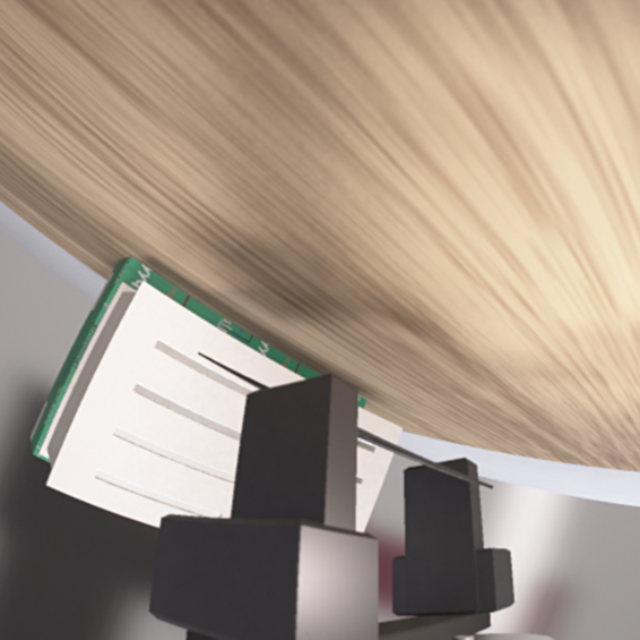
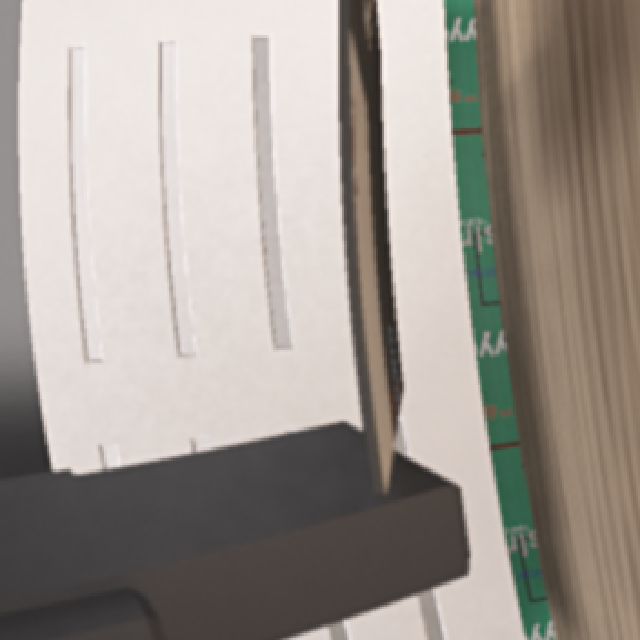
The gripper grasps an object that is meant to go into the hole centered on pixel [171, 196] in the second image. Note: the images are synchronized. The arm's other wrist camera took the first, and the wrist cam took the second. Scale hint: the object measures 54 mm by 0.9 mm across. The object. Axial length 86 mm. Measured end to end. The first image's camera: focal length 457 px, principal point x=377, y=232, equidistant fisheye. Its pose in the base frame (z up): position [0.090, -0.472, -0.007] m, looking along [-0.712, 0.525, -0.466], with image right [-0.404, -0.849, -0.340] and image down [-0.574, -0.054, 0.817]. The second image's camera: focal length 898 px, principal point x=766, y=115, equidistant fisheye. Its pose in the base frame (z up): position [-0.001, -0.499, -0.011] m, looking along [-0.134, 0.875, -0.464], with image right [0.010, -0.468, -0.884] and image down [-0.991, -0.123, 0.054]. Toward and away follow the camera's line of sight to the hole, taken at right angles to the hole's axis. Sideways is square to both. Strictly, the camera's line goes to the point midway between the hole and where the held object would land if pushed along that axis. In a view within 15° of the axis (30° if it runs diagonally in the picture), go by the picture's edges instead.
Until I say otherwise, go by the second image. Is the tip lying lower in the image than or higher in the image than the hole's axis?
lower

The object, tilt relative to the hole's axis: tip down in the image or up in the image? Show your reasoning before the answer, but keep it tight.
Tip at x=386, y=217
50 mm back along its center line: x=369, y=167
If it were straight, that would be at x=408, y=196
The difference has a component of 26.7 px up in the image
At about 9.56 px/mm, that's 26.7 / 9.56 = 2.8 mm
Its rear end leans asin(2.8 / 50) = 3° that way, so its tip points down in the image
Answer: down

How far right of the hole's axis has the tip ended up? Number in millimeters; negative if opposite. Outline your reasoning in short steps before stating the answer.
Tip at x=386, y=217, hole at x=171, y=196
Gap along the axis ≈ 21.1 mm
Pushed straight in, it lands at x=380, y=222
Its miss has a component of 211.1 px right
Scale that way ≈ 5.37 px/mm
Offset = 211.1 / 5.37 = 39.3 mm
Answer: +39.3

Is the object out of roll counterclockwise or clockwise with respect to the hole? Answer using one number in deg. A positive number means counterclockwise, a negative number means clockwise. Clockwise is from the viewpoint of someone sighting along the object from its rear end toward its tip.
-2
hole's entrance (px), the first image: x=179, y=458
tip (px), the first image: x=259, y=388
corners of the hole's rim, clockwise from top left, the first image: x=116, y=427, x=238, y=477, x=235, y=483, x=113, y=434
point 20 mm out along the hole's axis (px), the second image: x=149, y=187
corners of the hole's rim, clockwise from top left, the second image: x=160, y=41, x=175, y=40, x=195, y=354, x=179, y=355
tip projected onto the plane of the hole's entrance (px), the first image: x=233, y=379

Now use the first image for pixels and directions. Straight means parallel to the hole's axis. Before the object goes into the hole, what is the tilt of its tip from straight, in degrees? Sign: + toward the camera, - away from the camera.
-3°
